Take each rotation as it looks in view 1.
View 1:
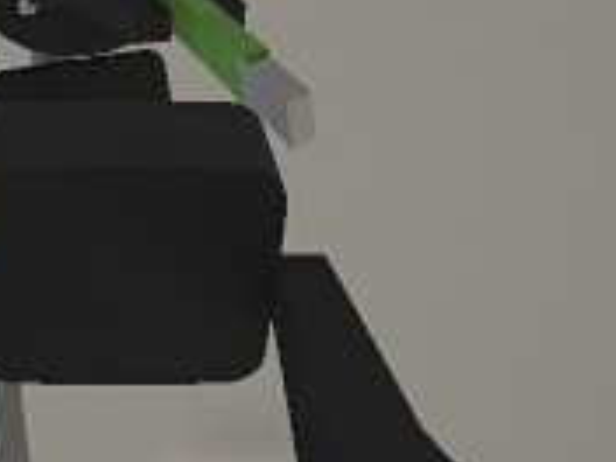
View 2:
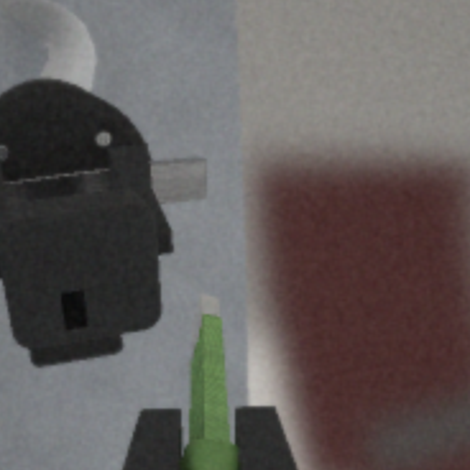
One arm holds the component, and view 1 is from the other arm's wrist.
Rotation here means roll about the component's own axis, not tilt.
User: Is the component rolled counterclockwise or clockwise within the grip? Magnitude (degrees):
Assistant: Counterclockwise, 15°
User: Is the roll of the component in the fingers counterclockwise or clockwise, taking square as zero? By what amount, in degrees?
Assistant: Counterclockwise, 15°
